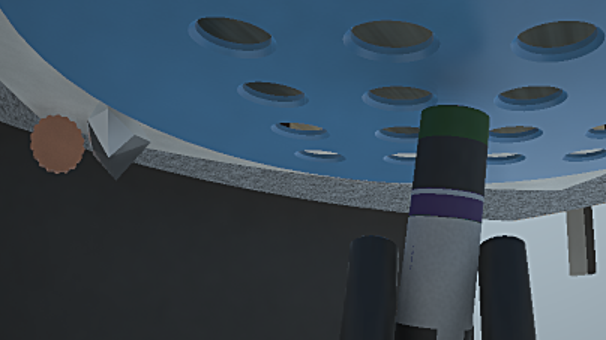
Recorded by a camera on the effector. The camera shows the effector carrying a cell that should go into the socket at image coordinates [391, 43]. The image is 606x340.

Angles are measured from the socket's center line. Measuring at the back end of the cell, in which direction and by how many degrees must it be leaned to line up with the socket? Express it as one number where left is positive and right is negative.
-6°

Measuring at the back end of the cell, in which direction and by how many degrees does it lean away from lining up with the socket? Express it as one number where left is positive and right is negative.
+6°

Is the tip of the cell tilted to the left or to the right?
The tip is tilted to the right.

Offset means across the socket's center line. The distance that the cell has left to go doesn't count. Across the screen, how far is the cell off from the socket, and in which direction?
12.5 mm to the right

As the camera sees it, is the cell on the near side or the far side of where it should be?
the far side

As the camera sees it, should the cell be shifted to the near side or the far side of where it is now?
the near side
